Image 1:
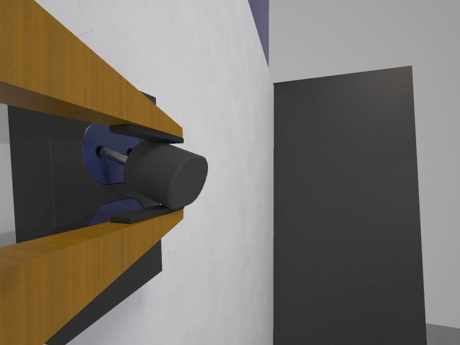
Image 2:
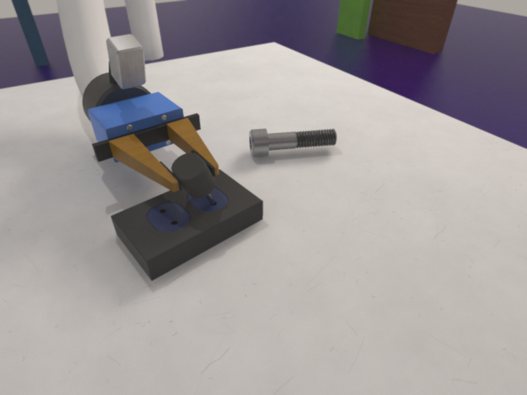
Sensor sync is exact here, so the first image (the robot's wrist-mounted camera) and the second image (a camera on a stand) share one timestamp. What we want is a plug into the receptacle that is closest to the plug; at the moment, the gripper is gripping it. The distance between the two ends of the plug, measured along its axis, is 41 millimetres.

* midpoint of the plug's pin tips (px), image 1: (118, 153)
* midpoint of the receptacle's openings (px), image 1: (117, 152)
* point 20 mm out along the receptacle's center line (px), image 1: (152, 151)
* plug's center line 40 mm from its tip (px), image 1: (189, 181)
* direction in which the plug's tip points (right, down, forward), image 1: [-0.90, -0.34, 0.26]
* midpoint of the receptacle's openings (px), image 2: (207, 198)
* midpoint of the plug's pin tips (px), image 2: (207, 197)
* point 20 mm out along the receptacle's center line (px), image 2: (205, 179)
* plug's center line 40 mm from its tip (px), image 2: (188, 166)
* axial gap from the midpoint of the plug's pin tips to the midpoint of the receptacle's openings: 1.0 mm
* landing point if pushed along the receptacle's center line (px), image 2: (207, 198)
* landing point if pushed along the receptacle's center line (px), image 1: (116, 153)

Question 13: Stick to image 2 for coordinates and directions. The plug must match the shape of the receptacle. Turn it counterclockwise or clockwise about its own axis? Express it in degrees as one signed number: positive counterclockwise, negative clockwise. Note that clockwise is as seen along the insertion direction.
+3

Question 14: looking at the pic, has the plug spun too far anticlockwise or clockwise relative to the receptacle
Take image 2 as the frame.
clockwise

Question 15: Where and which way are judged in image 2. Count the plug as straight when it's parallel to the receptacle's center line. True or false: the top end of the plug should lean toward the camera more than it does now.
False

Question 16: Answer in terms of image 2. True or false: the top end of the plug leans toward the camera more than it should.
True

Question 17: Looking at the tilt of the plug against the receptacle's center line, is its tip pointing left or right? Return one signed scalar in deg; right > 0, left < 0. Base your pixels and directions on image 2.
+17

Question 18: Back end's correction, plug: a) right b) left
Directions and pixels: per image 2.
a

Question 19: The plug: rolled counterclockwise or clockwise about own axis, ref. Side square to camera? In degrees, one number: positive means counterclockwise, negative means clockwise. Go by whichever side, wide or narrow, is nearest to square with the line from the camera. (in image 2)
+10

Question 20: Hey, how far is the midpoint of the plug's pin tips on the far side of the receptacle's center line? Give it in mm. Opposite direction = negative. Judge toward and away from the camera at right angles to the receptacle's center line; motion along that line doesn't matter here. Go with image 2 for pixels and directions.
+0.1

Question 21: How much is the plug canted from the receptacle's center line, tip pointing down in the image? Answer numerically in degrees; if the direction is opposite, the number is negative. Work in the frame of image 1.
-20

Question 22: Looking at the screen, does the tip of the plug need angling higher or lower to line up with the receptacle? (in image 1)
Lower

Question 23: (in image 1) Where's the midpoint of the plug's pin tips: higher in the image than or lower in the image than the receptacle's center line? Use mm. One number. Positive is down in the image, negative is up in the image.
+0.2
